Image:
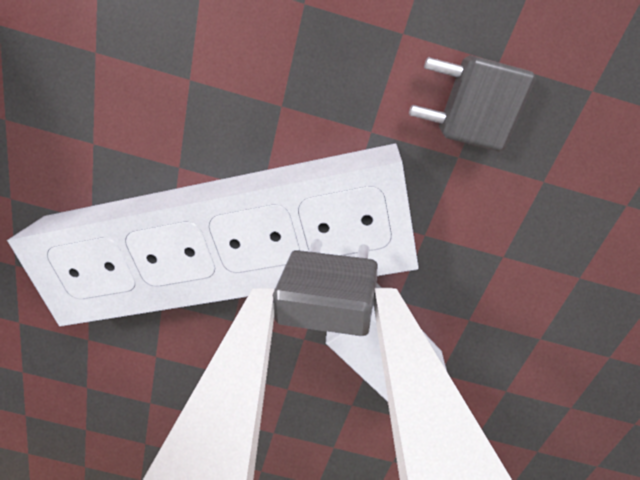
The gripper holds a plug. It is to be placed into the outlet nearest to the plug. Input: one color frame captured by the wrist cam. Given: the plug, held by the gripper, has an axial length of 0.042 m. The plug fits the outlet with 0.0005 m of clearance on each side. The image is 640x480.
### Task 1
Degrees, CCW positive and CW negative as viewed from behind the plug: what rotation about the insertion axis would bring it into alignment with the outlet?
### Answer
14°
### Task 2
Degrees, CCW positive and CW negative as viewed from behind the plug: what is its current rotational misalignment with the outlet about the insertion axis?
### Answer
-14°
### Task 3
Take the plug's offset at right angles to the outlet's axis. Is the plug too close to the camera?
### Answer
No.
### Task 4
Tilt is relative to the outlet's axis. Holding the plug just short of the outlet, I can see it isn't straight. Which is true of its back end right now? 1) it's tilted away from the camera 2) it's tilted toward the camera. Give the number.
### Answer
1
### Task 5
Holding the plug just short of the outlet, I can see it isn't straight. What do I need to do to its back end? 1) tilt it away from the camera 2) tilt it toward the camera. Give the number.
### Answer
2
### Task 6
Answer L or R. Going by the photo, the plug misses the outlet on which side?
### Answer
L
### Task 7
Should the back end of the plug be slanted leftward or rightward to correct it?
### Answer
It should be slanted rightward.
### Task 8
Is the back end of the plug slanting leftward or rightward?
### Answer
It slants leftward.
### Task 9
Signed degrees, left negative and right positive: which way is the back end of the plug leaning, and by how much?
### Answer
-8°
